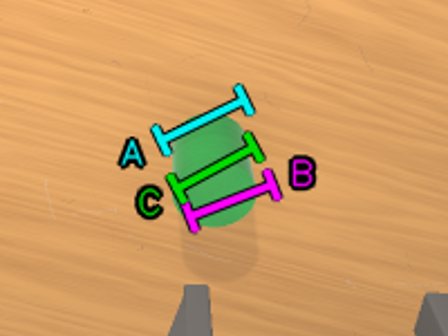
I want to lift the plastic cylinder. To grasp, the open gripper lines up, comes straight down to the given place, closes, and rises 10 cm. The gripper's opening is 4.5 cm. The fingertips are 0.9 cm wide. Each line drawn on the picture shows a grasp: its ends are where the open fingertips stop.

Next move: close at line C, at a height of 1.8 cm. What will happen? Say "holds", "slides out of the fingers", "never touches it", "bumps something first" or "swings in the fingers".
holds
